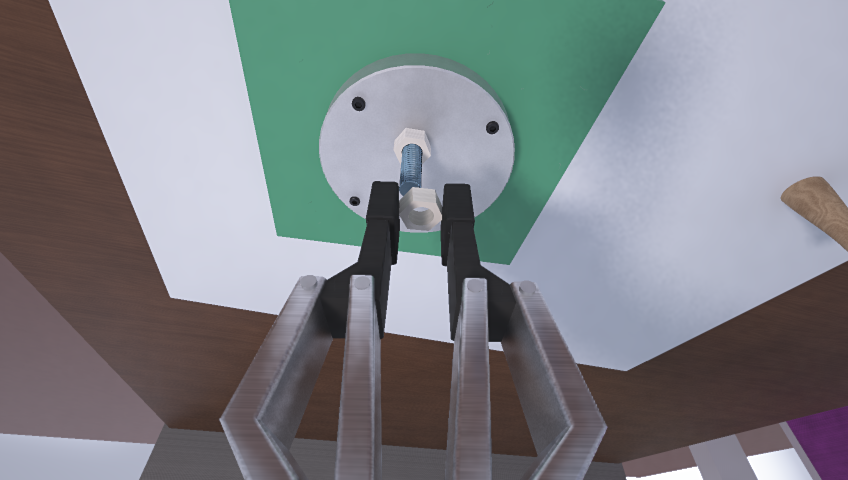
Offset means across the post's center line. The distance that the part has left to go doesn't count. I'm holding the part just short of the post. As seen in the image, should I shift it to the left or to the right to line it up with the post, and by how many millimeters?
To the left, 4.7 mm

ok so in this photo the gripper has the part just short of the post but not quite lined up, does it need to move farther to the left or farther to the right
farther to the left
